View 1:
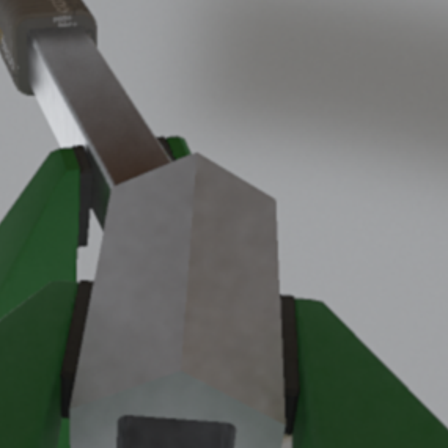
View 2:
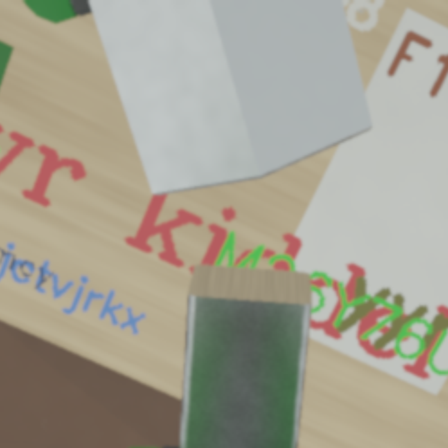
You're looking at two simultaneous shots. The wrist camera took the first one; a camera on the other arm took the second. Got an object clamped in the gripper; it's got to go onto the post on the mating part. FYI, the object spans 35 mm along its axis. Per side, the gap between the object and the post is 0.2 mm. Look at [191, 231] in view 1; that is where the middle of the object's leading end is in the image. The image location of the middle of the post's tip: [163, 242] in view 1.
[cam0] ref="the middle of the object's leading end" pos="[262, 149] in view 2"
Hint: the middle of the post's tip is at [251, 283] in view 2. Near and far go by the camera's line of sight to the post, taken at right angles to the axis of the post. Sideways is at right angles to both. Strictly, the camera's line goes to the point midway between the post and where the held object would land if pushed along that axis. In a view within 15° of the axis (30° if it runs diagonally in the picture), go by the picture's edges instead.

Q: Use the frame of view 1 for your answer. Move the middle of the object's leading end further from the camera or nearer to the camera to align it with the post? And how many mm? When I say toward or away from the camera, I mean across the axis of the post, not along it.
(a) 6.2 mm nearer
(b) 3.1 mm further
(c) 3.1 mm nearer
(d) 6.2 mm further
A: d
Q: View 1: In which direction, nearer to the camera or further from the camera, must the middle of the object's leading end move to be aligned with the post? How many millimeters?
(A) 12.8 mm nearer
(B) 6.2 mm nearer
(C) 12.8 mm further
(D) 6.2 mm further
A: D
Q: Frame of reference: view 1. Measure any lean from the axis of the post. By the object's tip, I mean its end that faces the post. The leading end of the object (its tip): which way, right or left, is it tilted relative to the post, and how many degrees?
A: Right, 19°
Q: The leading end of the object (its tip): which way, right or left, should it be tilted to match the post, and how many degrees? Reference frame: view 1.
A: Left, 19°
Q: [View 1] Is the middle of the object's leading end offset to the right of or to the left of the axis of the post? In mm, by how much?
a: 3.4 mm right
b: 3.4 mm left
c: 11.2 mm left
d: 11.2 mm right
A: a
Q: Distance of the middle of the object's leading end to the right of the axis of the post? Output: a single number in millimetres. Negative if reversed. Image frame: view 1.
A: 3.4
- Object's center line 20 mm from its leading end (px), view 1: [182, 348]
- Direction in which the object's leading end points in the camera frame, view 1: [0.05, -0.62, 0.78]
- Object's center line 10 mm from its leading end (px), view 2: [226, 24]
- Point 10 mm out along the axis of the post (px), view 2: [261, 153]
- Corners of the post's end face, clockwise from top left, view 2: [194, 264], [309, 272], [312, 304], [187, 295]
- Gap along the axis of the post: 9.1 mm
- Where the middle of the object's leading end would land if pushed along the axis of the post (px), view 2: [253, 261]
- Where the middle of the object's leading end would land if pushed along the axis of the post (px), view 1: [166, 191]
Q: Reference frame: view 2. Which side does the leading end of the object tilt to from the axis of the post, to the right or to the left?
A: Right
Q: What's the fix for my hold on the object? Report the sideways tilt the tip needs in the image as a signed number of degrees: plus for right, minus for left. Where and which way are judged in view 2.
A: -21°
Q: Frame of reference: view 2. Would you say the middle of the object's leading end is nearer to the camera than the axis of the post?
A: No
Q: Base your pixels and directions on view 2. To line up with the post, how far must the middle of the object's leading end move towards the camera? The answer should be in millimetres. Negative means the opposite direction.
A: 7.1
